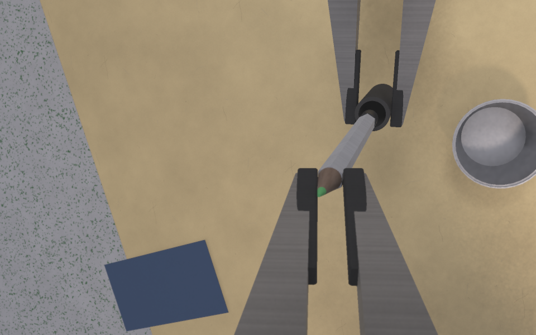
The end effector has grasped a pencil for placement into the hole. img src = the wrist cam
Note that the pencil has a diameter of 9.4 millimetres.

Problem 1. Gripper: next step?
It's lined up and straight, so push it straight in.
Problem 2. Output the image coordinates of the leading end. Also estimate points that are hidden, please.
(369, 117)
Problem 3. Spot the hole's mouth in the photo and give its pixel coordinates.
(372, 114)
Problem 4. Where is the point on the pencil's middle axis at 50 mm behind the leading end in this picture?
(357, 136)
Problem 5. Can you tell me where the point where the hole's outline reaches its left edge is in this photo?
(358, 113)
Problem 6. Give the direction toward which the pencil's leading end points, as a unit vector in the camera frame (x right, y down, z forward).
[0.30, -0.27, 0.92]
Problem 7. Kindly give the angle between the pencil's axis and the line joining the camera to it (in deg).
12°
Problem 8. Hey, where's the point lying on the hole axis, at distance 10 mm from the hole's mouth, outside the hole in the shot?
(370, 117)
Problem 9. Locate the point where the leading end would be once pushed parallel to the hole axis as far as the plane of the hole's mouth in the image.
(372, 114)
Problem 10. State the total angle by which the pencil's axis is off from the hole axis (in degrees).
0°
